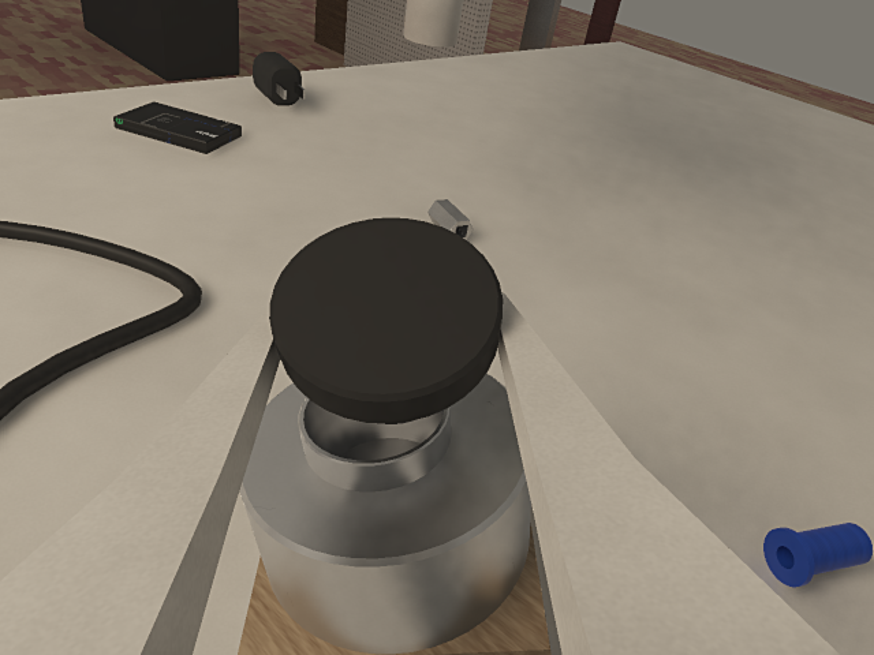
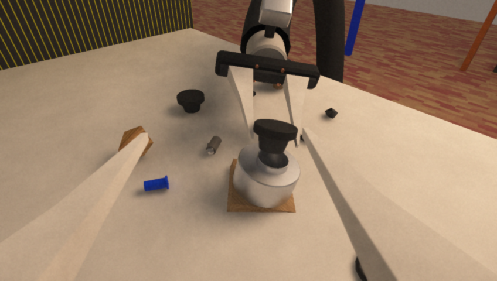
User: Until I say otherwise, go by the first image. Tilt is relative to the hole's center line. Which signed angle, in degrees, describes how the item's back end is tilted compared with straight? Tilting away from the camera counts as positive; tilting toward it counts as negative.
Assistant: -19°

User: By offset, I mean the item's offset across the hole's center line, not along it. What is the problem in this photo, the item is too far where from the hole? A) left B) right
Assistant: B

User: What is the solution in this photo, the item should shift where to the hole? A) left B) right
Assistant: A
